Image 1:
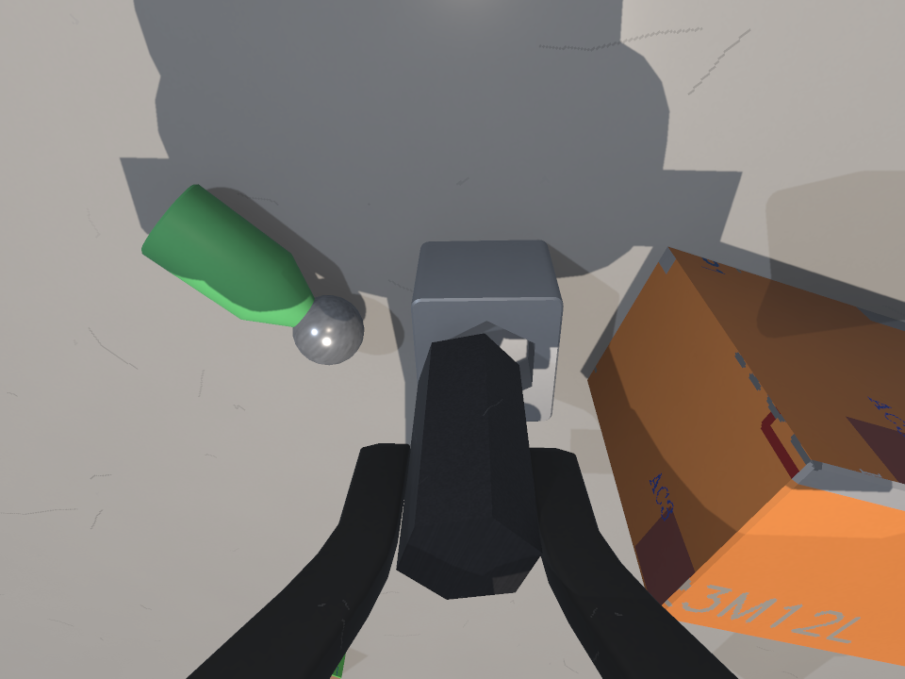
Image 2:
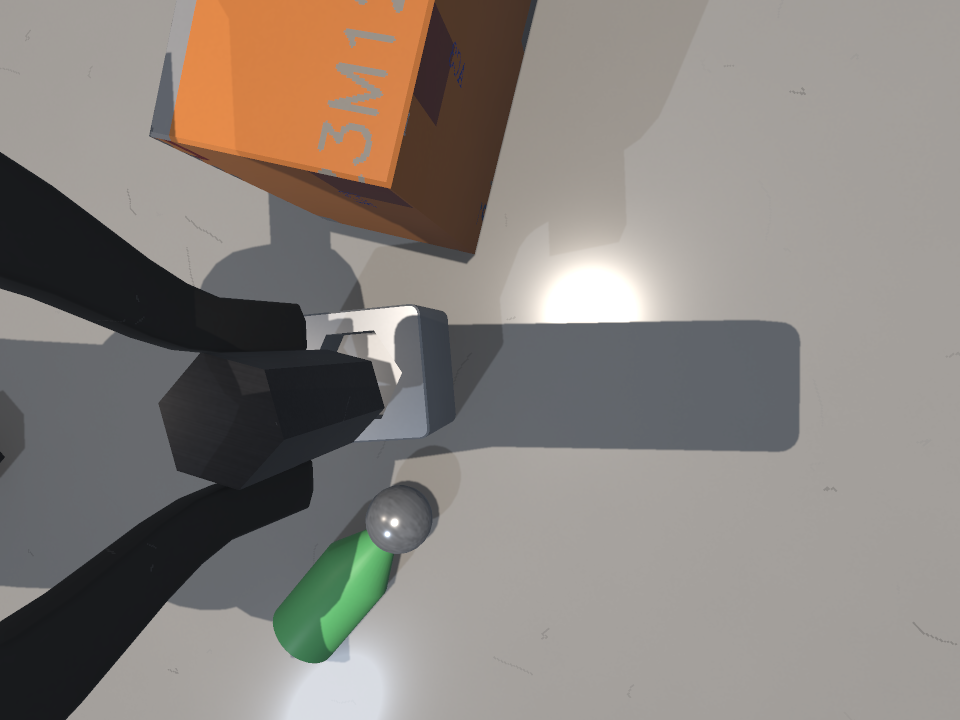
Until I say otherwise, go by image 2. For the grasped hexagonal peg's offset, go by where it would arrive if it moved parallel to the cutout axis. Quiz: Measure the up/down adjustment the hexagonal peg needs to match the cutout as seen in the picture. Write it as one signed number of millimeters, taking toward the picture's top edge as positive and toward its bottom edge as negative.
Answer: +3.3 mm

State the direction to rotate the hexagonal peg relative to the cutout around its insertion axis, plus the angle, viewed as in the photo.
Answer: counterclockwise, 18°

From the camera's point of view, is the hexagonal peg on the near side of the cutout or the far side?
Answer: The far side.

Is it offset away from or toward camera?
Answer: Away
